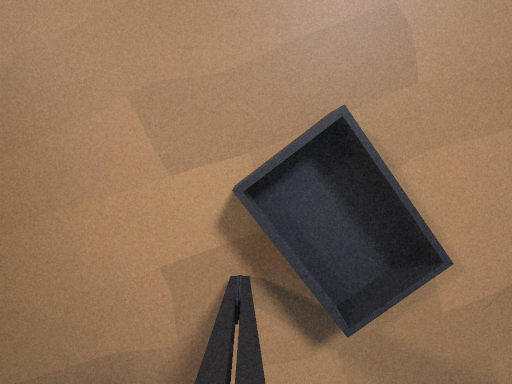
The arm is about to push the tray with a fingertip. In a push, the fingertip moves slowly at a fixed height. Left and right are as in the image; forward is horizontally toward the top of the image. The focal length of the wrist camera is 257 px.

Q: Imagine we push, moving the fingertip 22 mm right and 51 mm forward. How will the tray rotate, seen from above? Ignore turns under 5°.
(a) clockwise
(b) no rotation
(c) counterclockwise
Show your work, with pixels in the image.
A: The push goes from (240, 285) to (275, 205).
In the image, it goes mostly up.
The center of mass is at (336, 221).
The push's line passes left of the center of mass.
Pushing up, left of the center of mass, turns it clockwise.
Answer: a

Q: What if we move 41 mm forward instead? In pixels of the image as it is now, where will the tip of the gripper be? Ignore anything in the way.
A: (239, 222)

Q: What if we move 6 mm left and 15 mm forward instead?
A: (229, 262)

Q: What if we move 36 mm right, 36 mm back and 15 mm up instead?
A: (299, 354)
